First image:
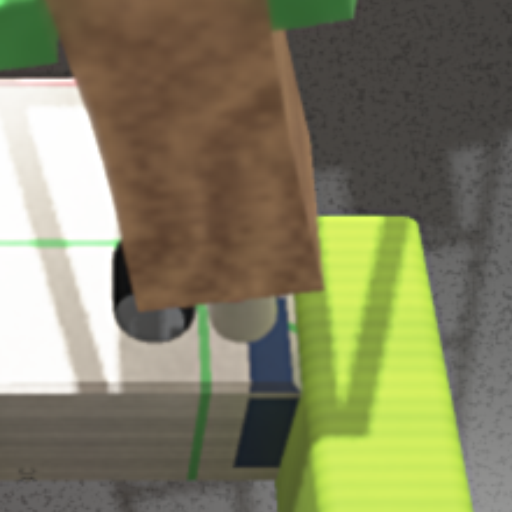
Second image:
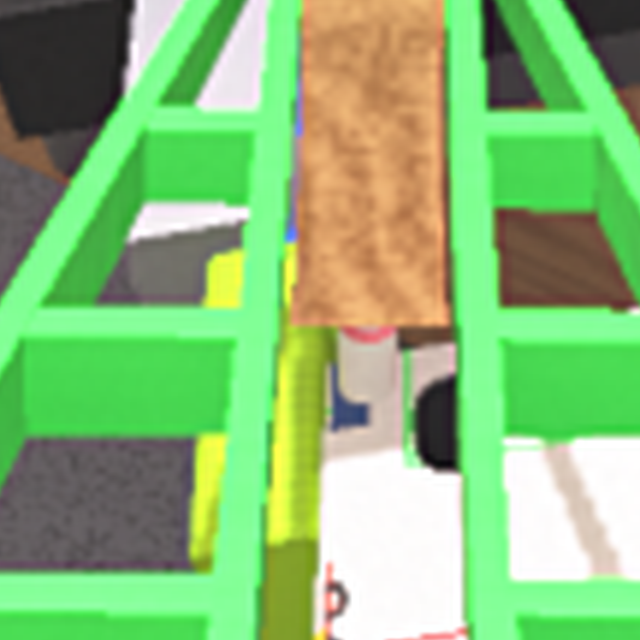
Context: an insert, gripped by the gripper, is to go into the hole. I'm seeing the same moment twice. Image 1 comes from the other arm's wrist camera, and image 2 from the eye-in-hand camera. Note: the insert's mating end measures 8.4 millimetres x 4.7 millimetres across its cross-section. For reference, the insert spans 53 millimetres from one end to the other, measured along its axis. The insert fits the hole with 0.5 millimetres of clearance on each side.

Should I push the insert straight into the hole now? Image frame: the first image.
No. Swing the insert's tail end 12 degrees to the right, pivoting on its tip. Shift the insert 6.4 mm to the left and 2.1 mm away from the viewer. Then slide it straight in.
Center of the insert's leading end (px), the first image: (242, 293)
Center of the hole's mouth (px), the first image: (153, 284)
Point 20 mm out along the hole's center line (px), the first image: (167, 114)
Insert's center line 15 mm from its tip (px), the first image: (213, 169)
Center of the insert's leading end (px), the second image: (367, 364)
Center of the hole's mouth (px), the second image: (452, 422)
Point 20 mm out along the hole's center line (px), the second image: (401, 208)
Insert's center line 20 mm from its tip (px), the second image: (371, 148)
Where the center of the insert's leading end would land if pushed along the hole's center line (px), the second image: (377, 403)
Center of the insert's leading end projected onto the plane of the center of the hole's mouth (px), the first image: (237, 320)

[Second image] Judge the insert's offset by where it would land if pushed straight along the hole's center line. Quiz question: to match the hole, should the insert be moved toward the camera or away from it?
Toward it

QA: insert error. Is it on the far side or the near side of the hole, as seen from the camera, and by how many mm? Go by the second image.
Far side, 4.1 mm
